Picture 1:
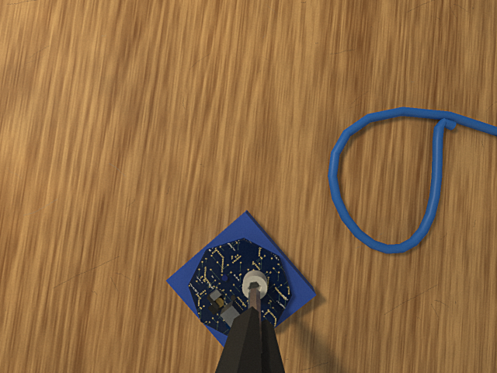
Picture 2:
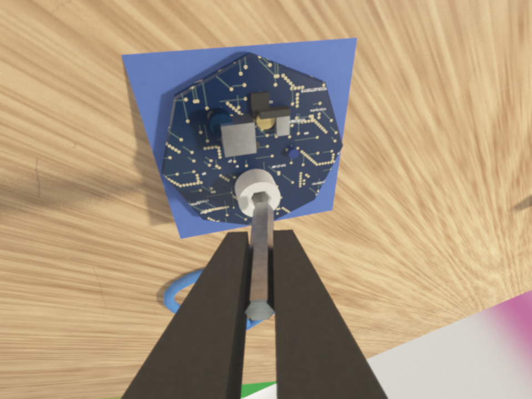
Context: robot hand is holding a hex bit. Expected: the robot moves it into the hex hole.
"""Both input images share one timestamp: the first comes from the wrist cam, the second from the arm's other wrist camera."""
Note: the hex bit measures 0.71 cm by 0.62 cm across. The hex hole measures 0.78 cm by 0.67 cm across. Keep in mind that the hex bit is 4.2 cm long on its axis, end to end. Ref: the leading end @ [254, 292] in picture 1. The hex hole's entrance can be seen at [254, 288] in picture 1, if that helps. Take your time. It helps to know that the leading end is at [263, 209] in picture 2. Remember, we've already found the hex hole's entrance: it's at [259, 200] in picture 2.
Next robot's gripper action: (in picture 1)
Swing the hex bit's tail end 3.6° left and 15.9° towards the camera, pivoting on its leading end. Then push it straight in.
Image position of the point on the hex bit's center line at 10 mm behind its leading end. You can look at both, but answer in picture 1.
[254, 304]
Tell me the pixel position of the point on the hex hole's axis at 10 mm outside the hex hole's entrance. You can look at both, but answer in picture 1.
[254, 295]
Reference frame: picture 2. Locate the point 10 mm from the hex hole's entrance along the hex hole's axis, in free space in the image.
[266, 217]
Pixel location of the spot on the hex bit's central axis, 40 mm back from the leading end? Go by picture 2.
[259, 302]
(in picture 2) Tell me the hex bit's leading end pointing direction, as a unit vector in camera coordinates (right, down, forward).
[0.01, -0.47, 0.88]
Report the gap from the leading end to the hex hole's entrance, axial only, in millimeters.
5.7 mm
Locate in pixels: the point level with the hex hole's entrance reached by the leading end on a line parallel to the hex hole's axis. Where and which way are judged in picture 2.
[259, 200]
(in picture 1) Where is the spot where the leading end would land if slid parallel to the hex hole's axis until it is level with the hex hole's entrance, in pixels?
[254, 288]
